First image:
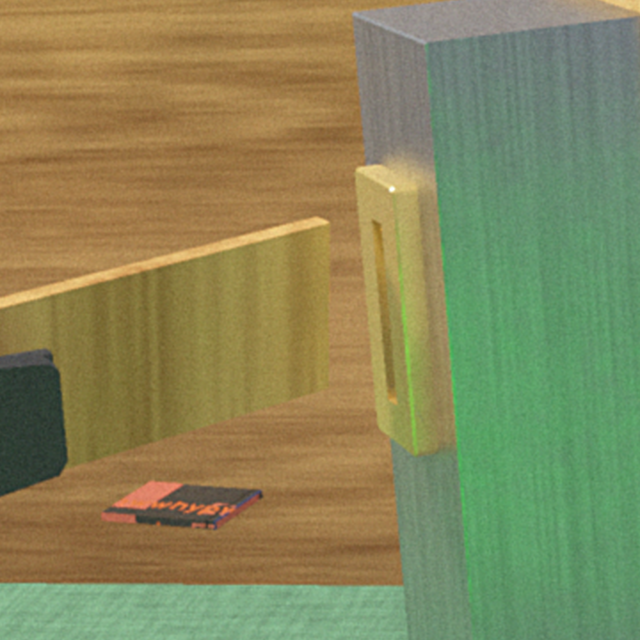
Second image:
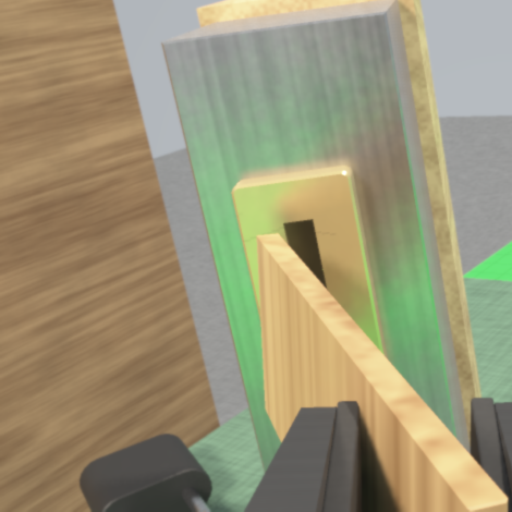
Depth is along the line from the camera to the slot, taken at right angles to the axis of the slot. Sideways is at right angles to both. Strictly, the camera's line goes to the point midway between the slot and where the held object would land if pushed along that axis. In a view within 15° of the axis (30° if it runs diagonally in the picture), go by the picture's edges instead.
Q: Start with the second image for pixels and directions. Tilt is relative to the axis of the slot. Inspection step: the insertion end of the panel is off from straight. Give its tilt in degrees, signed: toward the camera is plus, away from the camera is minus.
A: -11°
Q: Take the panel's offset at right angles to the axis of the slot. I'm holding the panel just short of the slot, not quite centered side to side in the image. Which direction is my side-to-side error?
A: Leftward.
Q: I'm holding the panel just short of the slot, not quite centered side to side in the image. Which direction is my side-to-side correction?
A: Rightward.
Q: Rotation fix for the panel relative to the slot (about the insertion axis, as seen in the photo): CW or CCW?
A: CCW
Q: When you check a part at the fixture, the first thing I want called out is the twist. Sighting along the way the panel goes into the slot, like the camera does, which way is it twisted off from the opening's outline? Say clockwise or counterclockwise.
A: clockwise
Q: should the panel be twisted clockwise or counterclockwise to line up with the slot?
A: counterclockwise
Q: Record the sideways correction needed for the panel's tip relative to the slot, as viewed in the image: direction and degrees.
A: Right, 18°
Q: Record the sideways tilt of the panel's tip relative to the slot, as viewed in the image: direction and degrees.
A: Left, 18°
